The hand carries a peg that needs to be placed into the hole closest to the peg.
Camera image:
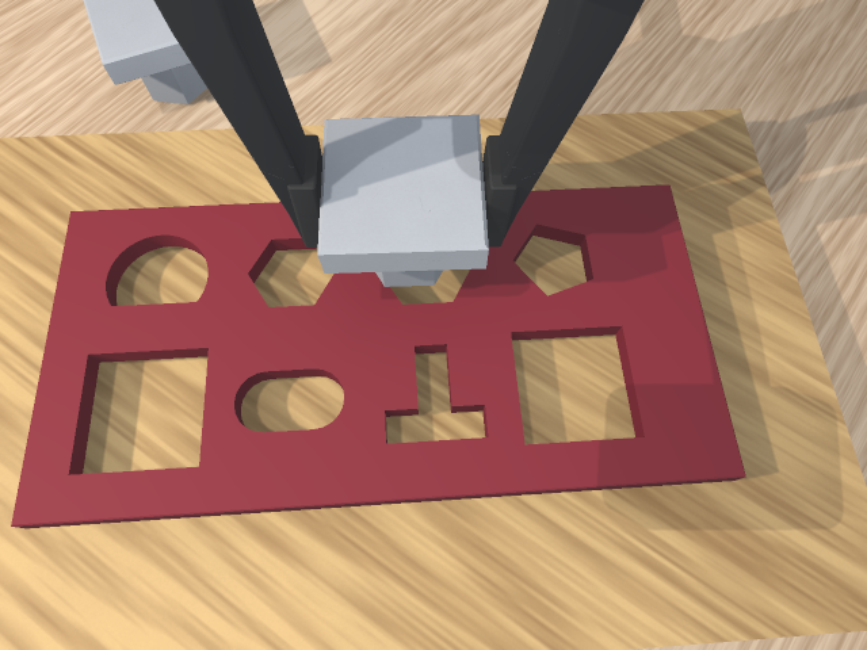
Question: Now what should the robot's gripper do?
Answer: Twist the peg 2° counterclockwise, as seen from its tail end. Move the peg 5 mm right. Then guide it straight in.
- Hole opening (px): (425,264)
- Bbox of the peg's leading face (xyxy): [368, 217, 450, 284]
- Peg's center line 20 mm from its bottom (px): (406,216)
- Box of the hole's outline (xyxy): [378, 227, 471, 304]
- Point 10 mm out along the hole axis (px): (425,250)
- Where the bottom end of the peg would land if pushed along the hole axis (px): (409,264)
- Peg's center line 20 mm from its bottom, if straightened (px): (408,216)
